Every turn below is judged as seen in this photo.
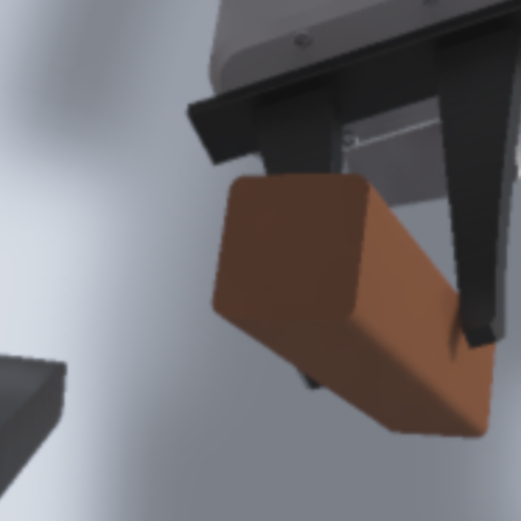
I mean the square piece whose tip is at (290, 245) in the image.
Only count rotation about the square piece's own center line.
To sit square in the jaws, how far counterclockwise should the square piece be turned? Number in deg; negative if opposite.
17
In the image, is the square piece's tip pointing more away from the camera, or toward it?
Toward
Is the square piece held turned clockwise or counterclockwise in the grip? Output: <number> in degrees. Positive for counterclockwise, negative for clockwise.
-17
